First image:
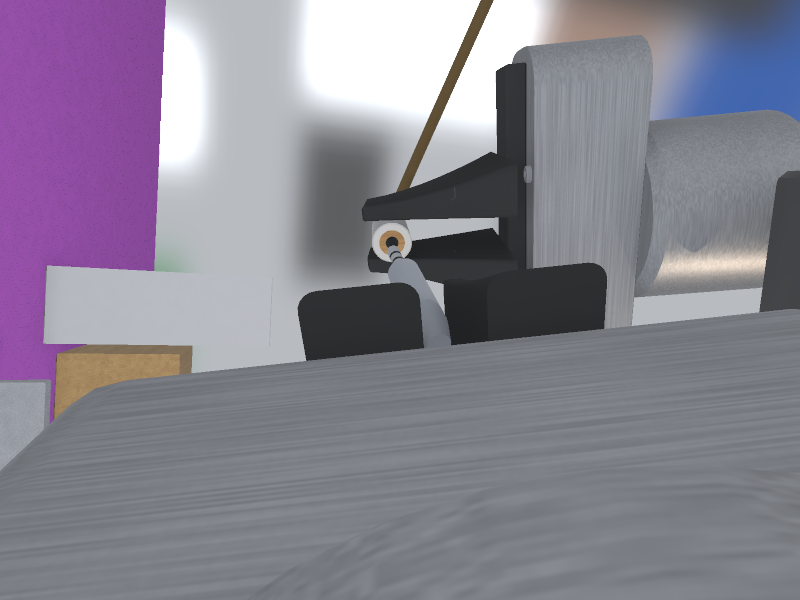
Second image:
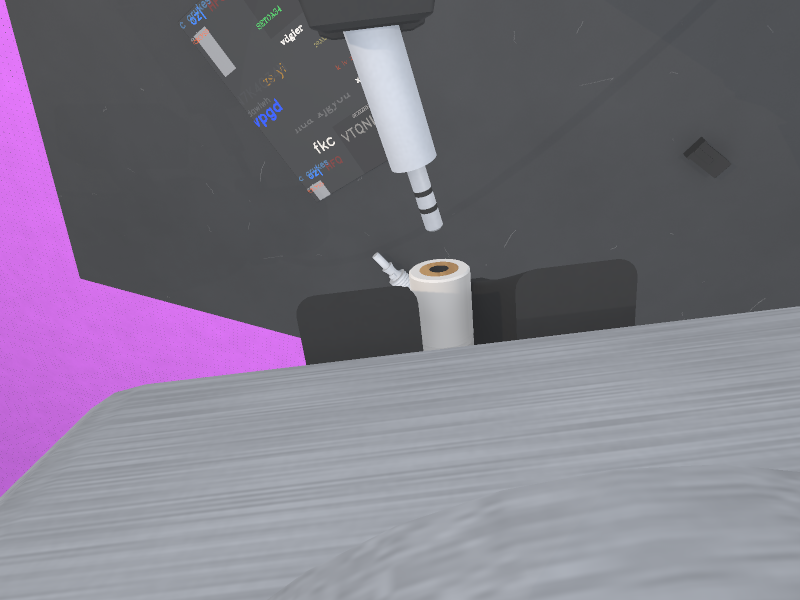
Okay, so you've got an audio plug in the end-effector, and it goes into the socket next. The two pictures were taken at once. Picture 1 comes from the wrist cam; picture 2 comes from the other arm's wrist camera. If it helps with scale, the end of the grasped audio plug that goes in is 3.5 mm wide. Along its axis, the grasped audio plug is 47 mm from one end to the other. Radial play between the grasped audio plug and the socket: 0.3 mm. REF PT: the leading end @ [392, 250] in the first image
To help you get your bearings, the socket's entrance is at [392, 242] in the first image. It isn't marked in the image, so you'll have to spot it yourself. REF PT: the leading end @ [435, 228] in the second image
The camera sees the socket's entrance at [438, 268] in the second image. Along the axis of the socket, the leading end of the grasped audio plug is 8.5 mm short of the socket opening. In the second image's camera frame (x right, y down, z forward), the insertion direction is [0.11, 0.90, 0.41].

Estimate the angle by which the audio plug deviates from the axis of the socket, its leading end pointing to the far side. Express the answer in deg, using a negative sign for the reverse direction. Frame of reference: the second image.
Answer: 10
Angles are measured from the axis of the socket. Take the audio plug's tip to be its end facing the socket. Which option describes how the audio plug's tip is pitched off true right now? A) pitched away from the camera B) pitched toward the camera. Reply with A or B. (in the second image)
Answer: A
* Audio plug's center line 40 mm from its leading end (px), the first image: [429, 327]
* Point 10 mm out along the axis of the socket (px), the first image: [393, 250]
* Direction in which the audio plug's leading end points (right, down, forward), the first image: [-0.22, -0.52, 0.82]
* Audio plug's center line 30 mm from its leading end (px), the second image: [384, 70]
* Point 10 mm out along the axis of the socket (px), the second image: [435, 221]
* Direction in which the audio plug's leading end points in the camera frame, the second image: [0.32, 0.78, 0.54]
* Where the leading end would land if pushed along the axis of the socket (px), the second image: [438, 268]
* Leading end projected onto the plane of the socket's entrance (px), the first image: [391, 243]
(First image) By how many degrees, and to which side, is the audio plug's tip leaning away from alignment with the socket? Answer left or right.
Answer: 10 degrees, left
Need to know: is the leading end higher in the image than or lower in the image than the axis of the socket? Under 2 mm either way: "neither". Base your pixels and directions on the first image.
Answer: neither
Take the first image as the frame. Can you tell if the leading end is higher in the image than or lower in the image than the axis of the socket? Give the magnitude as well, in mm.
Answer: Lower, 0.1 mm
